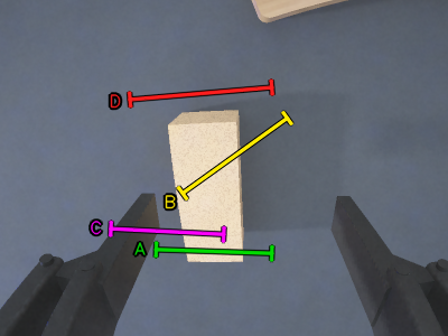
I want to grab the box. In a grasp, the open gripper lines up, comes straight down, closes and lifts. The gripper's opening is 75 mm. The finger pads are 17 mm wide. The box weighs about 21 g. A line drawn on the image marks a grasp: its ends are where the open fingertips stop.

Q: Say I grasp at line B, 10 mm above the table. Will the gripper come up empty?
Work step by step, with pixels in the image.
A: Open fingertips: (182, 193) and (287, 118)
Way in: a finger hits the box at (184, 222).
Answer: Yes
